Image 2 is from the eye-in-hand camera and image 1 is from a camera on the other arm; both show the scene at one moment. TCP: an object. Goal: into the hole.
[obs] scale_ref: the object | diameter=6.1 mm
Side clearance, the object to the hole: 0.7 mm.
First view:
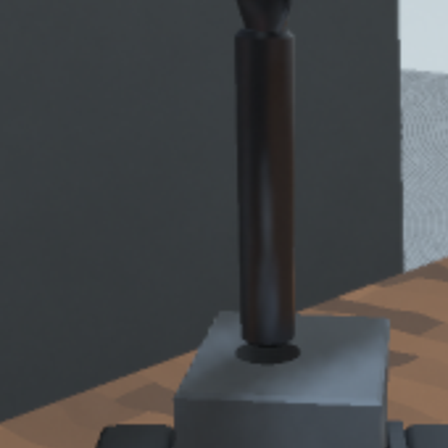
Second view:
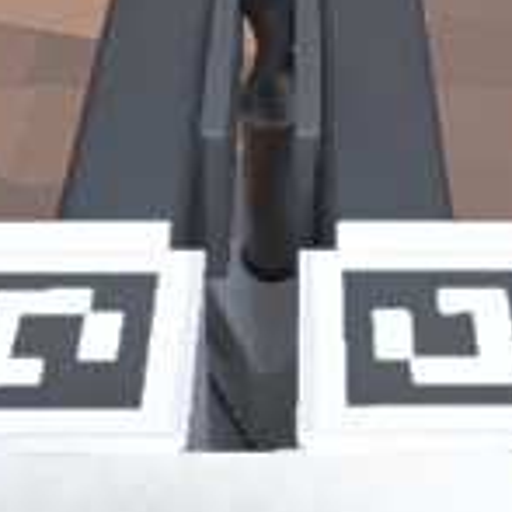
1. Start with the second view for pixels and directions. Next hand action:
It's lined up and straight, so slide it straight in.
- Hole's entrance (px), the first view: (268, 352)
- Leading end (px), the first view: (267, 340)
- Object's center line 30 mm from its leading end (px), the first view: (264, 66)
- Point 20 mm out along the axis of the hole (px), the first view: (265, 177)
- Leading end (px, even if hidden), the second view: (272, 247)
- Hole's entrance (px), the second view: (272, 253)
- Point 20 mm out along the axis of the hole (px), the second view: (271, 172)
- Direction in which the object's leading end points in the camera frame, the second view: [-0.06, 0.60, 0.79]
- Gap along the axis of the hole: 1.5 mm
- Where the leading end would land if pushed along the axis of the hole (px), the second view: (272, 253)
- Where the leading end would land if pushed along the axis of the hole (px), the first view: (268, 352)
